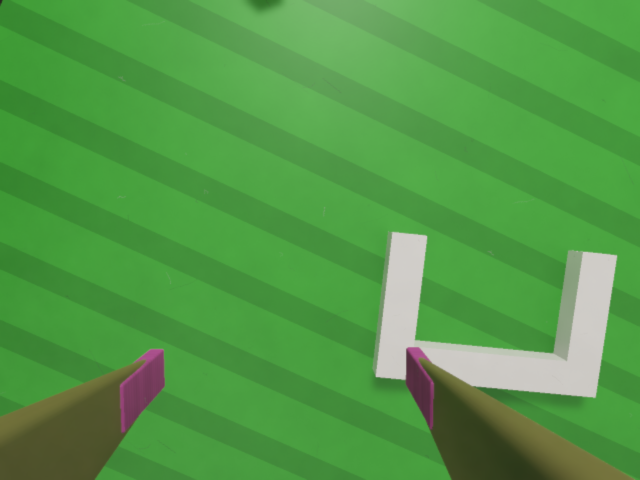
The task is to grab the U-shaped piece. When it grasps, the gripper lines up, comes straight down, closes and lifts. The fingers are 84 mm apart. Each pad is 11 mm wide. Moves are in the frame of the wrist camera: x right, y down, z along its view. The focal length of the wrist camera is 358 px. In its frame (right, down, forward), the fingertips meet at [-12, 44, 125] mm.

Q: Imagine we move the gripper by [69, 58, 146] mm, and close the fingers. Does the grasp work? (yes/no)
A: no
